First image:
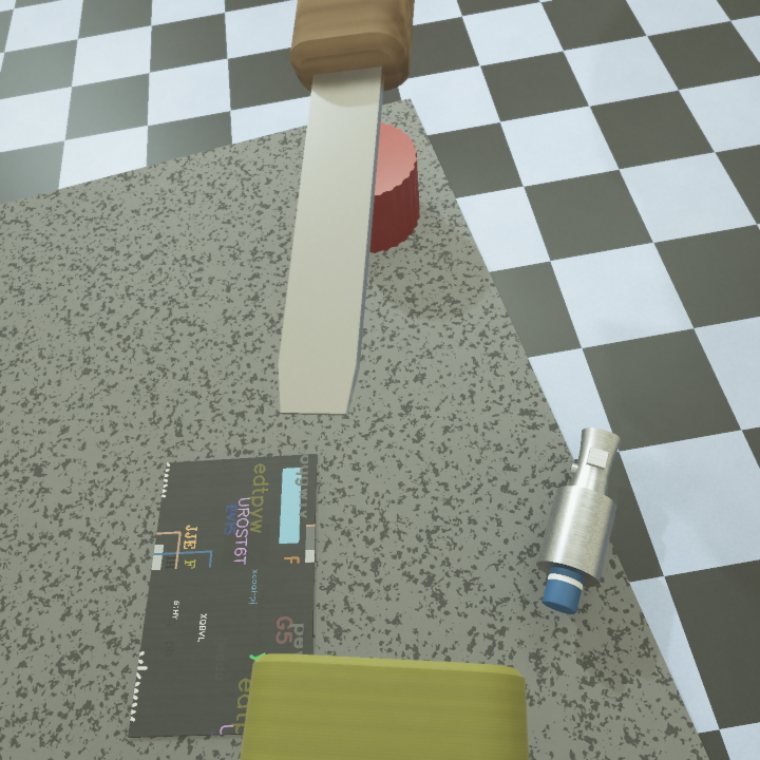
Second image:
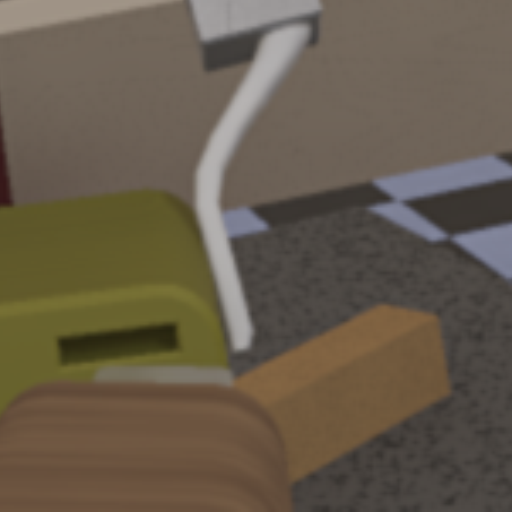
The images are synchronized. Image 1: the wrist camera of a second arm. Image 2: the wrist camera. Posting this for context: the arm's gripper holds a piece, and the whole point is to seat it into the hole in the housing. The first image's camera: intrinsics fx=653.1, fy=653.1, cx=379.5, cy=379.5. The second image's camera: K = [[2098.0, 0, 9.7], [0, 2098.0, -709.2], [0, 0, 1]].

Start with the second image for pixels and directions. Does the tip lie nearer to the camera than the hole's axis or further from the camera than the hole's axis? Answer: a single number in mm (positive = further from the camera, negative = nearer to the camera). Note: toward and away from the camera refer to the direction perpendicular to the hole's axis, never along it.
-9
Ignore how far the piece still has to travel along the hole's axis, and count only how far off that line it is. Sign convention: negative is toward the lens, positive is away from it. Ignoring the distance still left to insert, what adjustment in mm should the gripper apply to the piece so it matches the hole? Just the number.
9
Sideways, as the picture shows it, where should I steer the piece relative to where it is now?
Further left
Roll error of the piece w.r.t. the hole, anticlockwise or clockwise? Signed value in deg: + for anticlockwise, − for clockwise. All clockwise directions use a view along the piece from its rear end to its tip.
-7.1
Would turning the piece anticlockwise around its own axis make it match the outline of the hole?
Yes
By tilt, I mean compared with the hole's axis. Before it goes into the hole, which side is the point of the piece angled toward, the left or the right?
It's angled toward the right.
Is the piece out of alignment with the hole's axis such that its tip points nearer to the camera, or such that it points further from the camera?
Further
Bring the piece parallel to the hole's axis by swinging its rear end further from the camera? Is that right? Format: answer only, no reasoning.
Yes
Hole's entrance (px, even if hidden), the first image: (338, 660)
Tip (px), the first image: (313, 414)
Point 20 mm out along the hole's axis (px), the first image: (349, 524)
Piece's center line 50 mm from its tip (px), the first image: (341, 145)
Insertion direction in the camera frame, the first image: [-0.06, 0.87, -0.48]
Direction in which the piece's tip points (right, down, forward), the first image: [-0.07, 0.96, -0.27]
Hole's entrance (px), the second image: (118, 346)
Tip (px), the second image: (167, 372)
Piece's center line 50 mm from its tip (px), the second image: (147, 453)
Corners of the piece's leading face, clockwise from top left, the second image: (114, 365), (221, 367), (222, 379), (114, 377)
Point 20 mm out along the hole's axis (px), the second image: (121, 411)
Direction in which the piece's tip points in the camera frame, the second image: [0.10, 0.35, 0.93]
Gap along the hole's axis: 35 mm
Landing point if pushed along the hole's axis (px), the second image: (155, 263)
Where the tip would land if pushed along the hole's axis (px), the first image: (285, 650)
